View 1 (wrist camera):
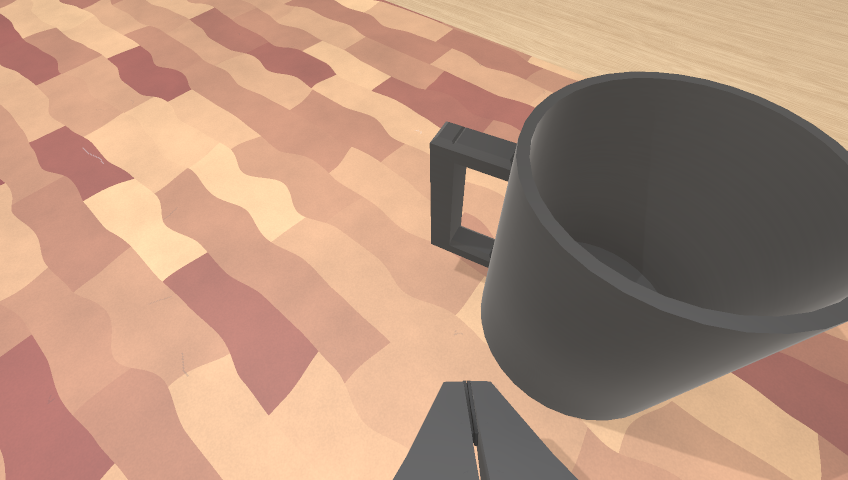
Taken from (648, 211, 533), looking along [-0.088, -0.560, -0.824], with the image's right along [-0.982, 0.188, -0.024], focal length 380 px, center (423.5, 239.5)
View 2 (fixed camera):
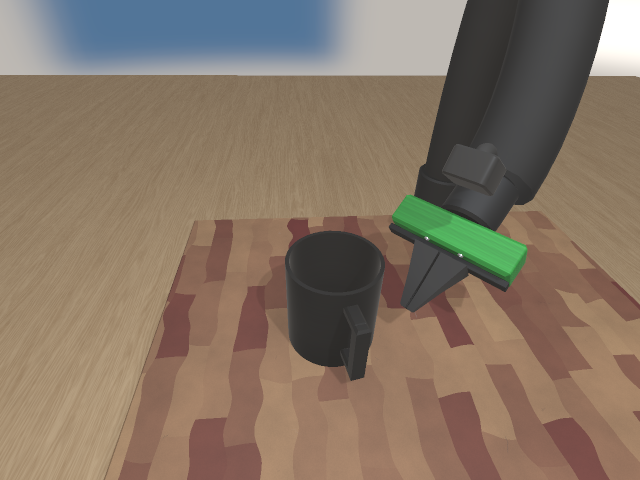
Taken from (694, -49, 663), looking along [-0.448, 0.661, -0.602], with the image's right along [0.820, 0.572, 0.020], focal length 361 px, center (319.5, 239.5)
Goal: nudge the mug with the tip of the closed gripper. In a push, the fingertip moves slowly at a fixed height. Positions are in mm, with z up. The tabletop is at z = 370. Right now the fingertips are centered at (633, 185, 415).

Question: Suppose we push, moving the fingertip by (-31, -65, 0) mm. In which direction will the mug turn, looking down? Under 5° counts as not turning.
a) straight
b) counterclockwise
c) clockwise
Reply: c

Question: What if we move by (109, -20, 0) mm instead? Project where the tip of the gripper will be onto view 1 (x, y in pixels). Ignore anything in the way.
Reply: (98, 392)

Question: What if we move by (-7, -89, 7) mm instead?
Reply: (431, 159)

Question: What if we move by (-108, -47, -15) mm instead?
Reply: (682, 230)

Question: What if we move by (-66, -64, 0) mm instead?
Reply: (584, 193)

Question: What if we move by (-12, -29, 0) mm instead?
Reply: (480, 292)
